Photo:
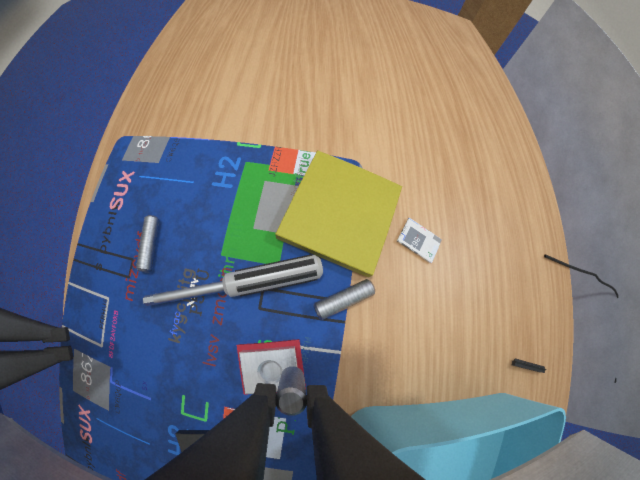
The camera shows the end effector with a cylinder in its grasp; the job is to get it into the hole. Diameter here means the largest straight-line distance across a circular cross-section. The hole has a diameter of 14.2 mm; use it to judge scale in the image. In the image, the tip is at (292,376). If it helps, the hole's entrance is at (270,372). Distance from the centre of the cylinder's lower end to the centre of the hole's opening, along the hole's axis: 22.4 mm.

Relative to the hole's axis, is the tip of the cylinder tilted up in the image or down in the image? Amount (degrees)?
up, 1°
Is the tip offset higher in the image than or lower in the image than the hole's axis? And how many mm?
higher, 3.0 mm
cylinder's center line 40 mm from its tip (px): (291,398)
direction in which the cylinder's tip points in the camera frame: [-0.08, 0.23, 0.97]
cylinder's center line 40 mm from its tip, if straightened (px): (292,397)
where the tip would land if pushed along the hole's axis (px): (292,368)
